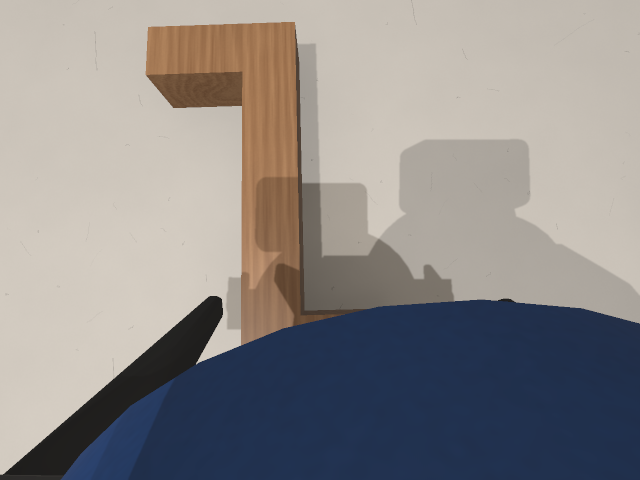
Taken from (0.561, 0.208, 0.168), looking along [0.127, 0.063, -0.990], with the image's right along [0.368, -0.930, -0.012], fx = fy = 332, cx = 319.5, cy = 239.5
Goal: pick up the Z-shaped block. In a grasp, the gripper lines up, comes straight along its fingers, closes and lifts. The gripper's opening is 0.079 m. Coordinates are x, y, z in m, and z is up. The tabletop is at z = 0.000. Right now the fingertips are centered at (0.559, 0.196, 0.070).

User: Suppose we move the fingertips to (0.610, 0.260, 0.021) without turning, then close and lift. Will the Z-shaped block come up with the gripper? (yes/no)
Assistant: yes

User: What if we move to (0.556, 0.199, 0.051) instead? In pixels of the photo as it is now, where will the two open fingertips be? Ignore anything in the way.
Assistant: (228, 310) and (458, 312)

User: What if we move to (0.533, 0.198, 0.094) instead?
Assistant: (130, 427) and (508, 433)

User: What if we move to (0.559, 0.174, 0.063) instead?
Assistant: (295, 332) and (556, 335)

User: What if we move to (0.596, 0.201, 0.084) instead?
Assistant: (247, 170) and (548, 171)
